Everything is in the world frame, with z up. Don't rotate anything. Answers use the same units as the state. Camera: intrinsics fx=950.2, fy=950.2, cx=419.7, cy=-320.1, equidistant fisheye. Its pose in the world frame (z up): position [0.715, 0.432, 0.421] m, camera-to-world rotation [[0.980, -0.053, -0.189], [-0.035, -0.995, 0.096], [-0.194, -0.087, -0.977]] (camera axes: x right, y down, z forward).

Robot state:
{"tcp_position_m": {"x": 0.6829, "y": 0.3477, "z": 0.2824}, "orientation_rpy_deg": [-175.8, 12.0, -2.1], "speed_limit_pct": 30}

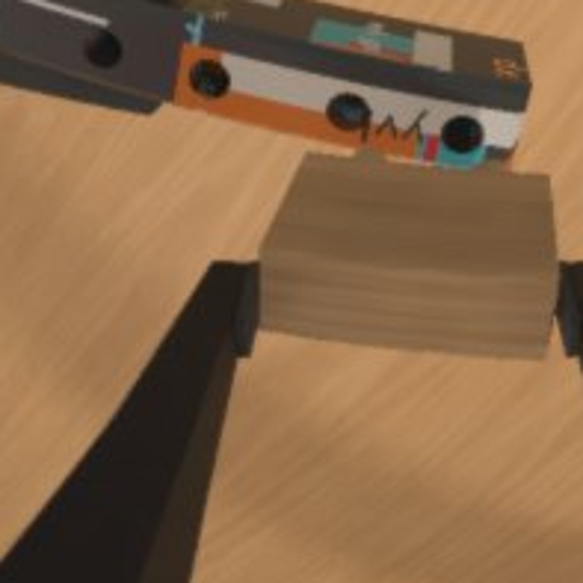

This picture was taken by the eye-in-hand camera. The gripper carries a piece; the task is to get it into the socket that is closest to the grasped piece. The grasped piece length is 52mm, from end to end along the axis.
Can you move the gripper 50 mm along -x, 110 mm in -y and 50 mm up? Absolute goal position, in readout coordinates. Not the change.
{"x": 0.6329, "y": 0.2377, "z": 0.3324}
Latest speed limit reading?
30%
